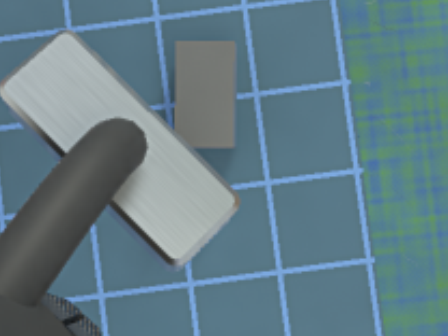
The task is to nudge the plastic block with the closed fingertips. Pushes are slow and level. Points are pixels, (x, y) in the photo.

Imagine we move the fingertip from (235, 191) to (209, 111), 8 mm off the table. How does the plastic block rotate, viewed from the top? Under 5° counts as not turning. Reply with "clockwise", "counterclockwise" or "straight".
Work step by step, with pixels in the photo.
In the photo, it goes mostly up.
The center of mass is at (206, 95).
The push's line passes through the center of mass.
Pushing up, through the center of mass, slides it with almost no turn.
Answer: straight
